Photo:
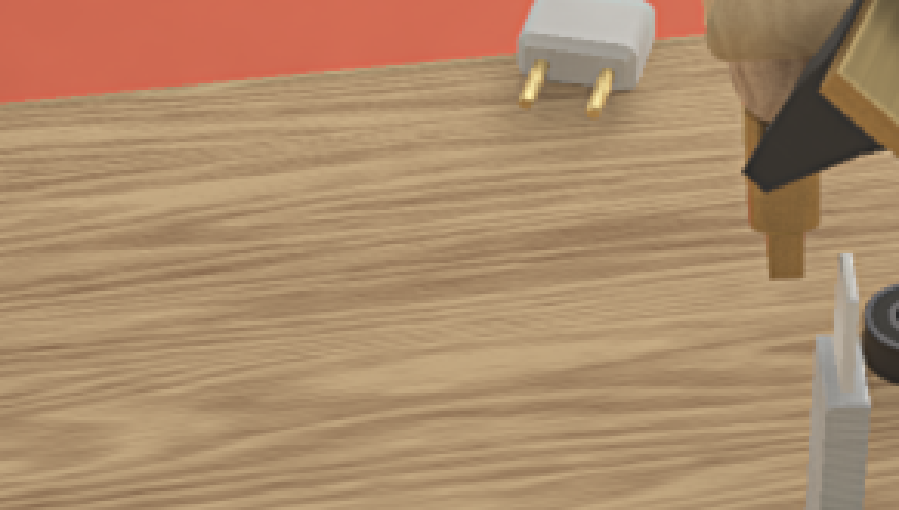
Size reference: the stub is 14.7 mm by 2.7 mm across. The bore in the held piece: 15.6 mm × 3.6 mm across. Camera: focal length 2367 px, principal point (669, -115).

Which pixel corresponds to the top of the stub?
(848, 275)
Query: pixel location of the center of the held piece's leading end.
(784, 252)
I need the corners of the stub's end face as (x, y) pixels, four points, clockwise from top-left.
(842, 253), (848, 253), (855, 298), (849, 298)
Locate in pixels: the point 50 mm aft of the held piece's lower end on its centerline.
(777, 39)
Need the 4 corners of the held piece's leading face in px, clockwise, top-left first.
(763, 226), (798, 224), (805, 279), (769, 281)
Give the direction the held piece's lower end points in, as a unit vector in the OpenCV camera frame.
[0.05, 0.89, 0.45]
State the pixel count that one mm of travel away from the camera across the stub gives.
3.4
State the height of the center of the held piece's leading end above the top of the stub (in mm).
2 mm
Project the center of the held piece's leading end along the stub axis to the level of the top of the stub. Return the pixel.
(783, 259)
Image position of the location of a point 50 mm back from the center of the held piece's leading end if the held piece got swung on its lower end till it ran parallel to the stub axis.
(792, 55)
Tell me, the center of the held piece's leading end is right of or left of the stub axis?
Left
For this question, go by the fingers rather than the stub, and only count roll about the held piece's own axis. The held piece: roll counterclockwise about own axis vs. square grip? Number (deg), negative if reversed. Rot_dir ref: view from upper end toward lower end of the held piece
20
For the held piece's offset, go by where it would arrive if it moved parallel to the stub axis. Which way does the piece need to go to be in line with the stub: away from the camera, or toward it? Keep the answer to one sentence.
It needs to go toward the camera.
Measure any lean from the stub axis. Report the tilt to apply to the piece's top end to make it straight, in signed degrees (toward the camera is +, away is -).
+6°
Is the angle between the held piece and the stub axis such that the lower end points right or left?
Right
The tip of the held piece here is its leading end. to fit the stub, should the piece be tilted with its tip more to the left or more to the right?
left
